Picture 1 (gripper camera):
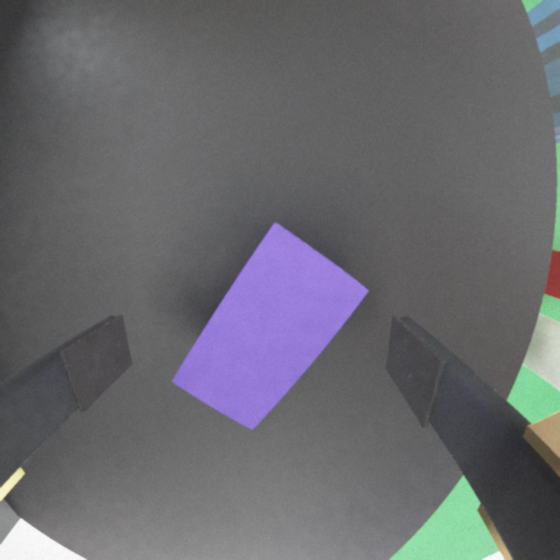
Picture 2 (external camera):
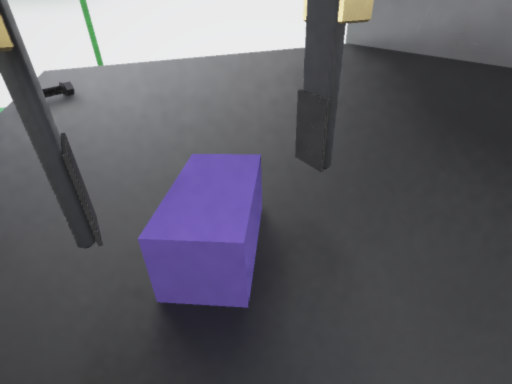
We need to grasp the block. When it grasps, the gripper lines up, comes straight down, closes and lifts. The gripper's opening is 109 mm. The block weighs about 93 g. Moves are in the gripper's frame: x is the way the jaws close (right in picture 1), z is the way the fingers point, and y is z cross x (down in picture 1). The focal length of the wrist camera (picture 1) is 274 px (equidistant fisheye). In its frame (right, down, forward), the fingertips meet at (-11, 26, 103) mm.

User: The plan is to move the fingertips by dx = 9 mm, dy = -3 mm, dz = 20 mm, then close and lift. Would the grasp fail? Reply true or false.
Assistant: false
